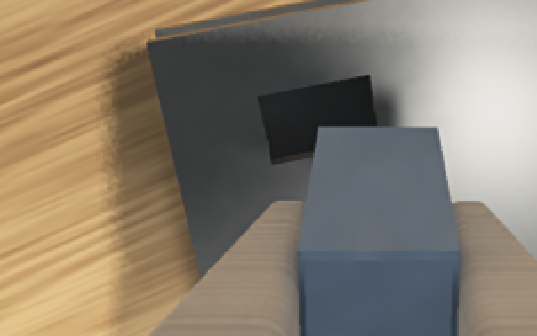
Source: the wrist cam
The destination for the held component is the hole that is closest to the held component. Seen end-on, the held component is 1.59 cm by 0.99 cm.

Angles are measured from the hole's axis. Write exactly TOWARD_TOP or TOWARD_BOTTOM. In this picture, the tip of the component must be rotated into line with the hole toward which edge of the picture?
TOWARD_BOTTOM
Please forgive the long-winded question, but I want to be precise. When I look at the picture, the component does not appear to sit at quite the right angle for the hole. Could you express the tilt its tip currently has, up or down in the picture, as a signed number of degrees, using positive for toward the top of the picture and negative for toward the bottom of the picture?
+5.7°
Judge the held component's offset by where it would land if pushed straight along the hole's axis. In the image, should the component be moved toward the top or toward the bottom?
Top
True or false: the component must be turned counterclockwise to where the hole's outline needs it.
True
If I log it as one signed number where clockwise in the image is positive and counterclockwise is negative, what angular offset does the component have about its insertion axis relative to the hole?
9.7°
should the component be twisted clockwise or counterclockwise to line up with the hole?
counterclockwise
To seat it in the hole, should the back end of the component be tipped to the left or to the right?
right
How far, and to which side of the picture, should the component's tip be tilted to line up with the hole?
7.1° to the left
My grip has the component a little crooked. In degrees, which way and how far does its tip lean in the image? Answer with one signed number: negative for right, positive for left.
-7.1°
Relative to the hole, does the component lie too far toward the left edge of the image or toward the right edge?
It lies too far toward the right edge.
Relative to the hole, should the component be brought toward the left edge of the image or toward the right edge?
It should be brought toward the left edge.
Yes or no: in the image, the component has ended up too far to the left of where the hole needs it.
No
